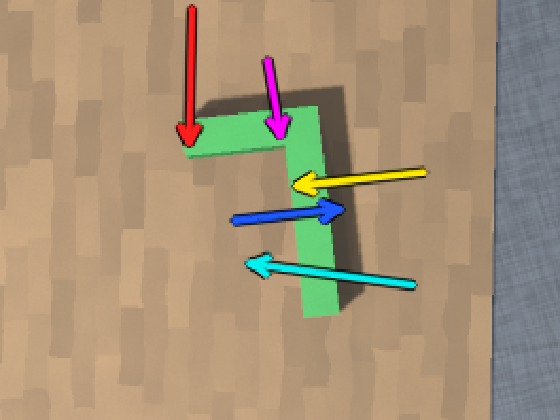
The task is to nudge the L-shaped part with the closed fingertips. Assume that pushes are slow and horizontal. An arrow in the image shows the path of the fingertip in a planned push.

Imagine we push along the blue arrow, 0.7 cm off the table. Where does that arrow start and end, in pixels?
From [235, 220] to [339, 209]

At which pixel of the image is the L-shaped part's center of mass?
[286, 186]

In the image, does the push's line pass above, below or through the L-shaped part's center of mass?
Below it

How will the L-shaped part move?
It slides, and turns counterclockwise by about 25° (seen from above).
